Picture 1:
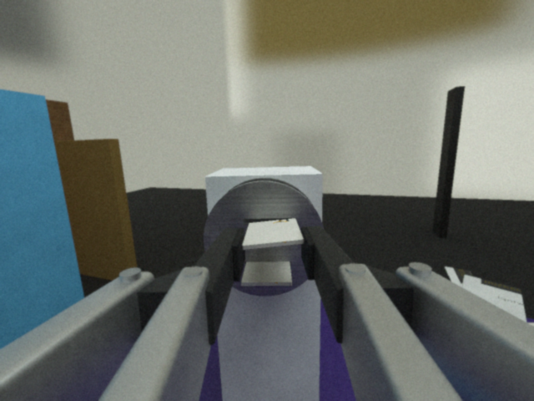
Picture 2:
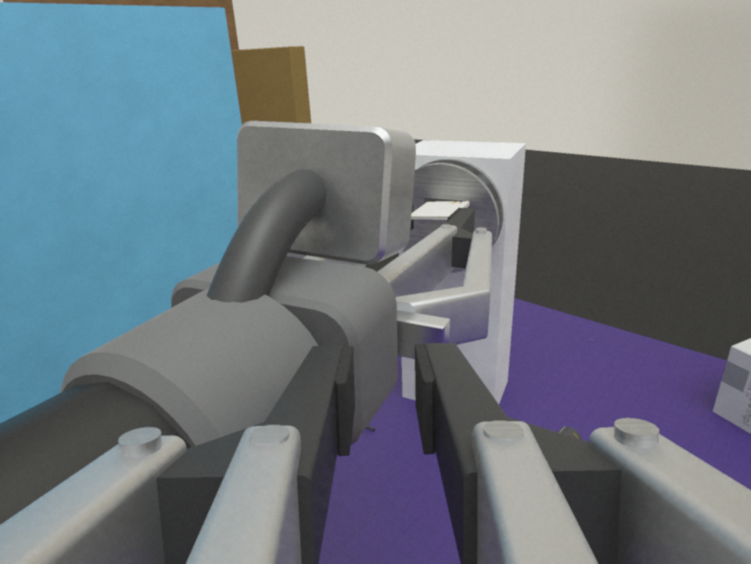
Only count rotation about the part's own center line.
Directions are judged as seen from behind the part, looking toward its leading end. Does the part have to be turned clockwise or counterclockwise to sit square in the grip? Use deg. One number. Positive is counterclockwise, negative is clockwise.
-5
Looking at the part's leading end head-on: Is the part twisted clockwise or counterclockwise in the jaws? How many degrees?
5 deg clockwise
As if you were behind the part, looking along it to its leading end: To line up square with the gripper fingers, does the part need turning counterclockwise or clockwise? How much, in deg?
5 deg clockwise
